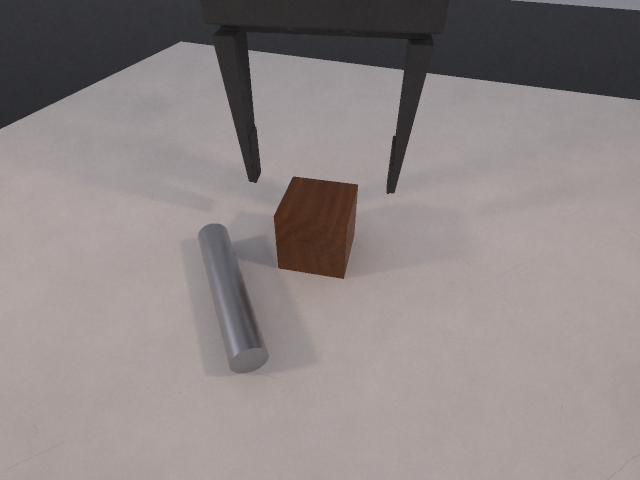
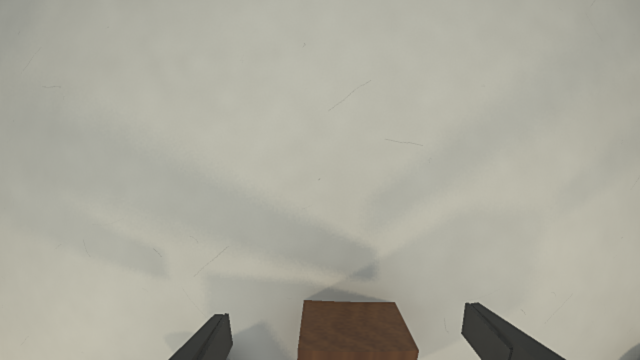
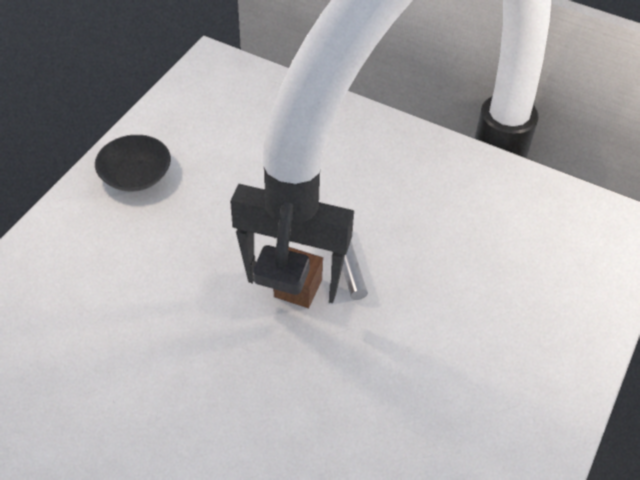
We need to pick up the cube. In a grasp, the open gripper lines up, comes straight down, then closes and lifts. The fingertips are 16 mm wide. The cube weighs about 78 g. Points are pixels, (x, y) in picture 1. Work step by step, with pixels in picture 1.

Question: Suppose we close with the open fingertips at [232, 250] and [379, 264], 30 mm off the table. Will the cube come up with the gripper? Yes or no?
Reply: Way in: clear.
Between the pads: nothing. They close 4 mm to the side of it.
Answer: No
